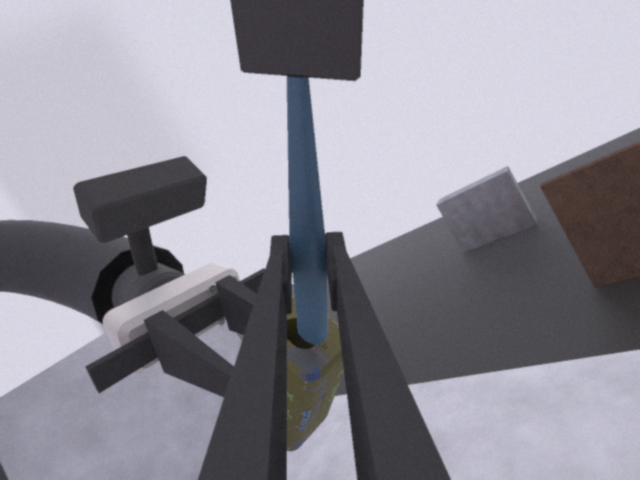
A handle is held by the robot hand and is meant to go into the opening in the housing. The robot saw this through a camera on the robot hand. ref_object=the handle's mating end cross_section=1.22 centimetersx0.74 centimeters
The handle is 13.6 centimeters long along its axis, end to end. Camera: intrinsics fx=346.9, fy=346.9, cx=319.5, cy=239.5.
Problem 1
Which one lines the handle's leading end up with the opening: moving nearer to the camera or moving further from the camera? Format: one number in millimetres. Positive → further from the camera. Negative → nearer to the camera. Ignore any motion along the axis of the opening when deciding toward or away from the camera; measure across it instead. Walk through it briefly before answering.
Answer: Leading end at (313, 338), opening at (299, 333)
Gap along the axis ≈ 2.9 mm
Pushed straight in, it lands at (312, 343)
Its miss has a component of 7.0 px nearer to the camera
Scale that way ≈ 2.02 px/mm
Offset = 7.0 / 2.02 = 3.5 mm
=> 3.5

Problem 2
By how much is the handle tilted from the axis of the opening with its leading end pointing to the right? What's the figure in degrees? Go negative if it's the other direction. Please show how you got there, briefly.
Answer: Leading end at (313, 338)
50 mm back along its center line: (307, 237)
If it were straight, that would be at (338, 239)
The difference has a component of 31.1 px to the left
At about 3.21 px/mm, that's 31.1 / 3.21 = 9.7 mm
Its tail end leans asin(9.7 / 50) = 11° that way, so its leading end points to the right
=> 11

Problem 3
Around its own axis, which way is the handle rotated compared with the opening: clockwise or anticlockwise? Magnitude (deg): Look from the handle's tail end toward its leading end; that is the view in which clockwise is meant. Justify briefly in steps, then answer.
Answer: Across its leading end, its midline runs from (305, 335) to (321, 341)
Matched to the opening, that would run from (306, 334) to (320, 343)
So it's rolled about 16° anticlockwise
=> anticlockwise, 16°

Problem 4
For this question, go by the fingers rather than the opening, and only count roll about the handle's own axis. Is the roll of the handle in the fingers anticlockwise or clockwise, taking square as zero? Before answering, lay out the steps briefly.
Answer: Across its leading end, its midline runs from (305, 335) to (321, 341)
Square in the fingers, that would run from (304, 339) to (322, 338)
So it's rolled about 29° clockwise
=> clockwise

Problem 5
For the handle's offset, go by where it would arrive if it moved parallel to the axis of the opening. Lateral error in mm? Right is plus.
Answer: 6.0 mm

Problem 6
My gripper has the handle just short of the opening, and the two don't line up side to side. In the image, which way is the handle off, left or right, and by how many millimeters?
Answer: Right, 6.0 mm

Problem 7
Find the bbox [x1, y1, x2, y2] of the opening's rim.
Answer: [280, 318, 318, 349]

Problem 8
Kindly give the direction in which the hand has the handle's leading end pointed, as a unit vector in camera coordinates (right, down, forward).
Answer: [0.03, 0.80, 0.60]

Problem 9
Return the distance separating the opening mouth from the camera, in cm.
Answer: 14.8 cm

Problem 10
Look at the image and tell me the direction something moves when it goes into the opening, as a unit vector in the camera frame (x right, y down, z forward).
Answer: [-0.17, 0.79, 0.59]

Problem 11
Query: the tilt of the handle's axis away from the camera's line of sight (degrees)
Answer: 37°
